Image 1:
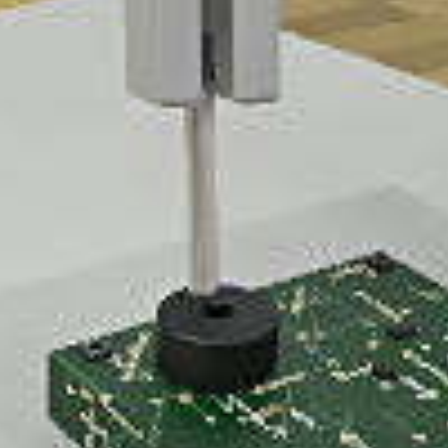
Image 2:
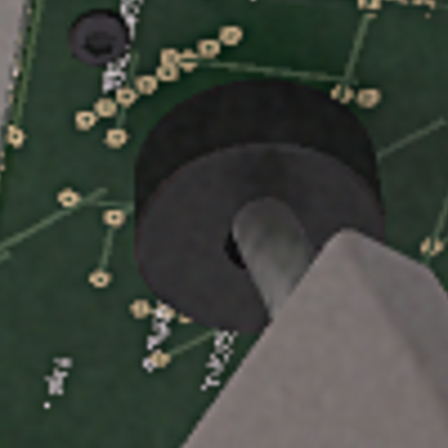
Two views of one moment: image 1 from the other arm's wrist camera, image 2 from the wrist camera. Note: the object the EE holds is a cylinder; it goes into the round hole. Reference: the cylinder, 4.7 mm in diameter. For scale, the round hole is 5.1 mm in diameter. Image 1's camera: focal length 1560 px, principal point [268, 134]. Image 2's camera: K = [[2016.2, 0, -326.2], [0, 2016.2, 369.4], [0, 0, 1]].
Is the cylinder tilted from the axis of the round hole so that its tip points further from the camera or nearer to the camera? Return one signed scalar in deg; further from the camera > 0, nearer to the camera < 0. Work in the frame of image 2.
13

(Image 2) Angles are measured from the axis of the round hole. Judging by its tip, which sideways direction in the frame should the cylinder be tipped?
Right

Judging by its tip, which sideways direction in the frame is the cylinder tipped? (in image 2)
Left

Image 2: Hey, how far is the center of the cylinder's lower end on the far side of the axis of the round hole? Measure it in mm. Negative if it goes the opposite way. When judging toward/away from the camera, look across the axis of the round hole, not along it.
-3.6

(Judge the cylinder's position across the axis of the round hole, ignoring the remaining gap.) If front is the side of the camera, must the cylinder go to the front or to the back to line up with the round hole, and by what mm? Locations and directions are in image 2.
To the back, 3.6 mm.

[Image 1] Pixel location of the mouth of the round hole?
[218, 311]

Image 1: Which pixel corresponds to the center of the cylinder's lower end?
[202, 289]

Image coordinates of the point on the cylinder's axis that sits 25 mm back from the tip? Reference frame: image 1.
[199, 128]

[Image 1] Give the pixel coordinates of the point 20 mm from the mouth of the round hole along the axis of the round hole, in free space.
[224, 192]

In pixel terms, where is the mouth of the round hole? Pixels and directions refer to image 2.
[258, 245]

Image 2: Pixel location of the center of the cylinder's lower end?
[264, 226]

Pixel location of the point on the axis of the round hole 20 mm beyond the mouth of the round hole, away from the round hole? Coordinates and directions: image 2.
[270, 421]

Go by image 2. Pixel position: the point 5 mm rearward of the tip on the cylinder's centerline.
[278, 254]

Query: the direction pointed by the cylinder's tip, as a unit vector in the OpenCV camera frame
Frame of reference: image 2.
[0.05, -0.47, 0.88]

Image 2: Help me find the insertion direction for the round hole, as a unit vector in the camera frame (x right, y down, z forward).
[0.17, -0.67, 0.73]

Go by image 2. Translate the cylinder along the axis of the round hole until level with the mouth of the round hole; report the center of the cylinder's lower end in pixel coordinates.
[262, 208]

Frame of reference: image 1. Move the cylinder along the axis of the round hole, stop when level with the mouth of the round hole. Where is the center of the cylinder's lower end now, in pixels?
[202, 302]
